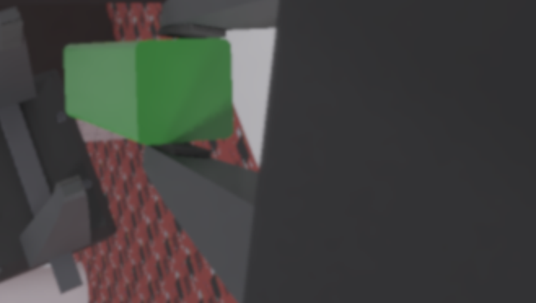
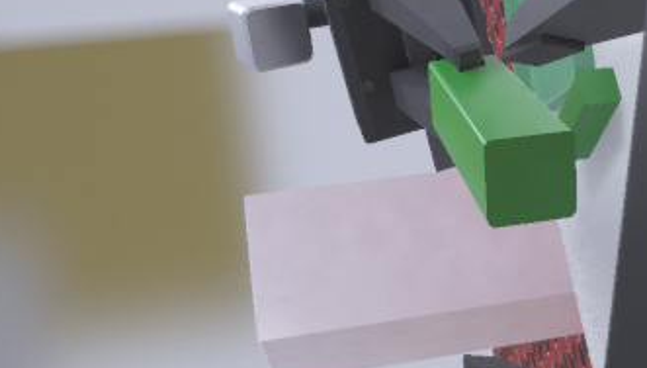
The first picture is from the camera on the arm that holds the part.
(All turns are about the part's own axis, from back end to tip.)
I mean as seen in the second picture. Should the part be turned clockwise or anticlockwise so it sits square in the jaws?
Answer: Anticlockwise
